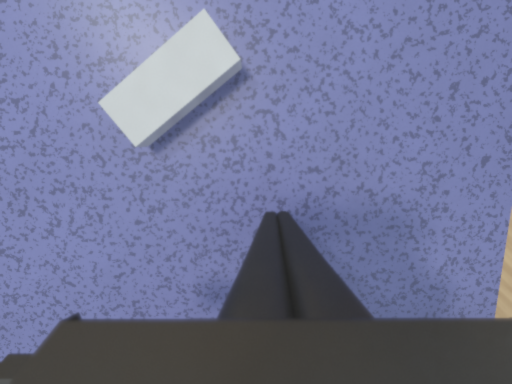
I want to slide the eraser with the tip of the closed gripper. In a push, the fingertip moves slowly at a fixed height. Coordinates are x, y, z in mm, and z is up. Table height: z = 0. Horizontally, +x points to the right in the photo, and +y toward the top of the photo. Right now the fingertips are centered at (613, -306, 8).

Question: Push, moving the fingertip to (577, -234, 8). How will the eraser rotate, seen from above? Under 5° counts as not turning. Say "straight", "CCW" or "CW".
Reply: CCW
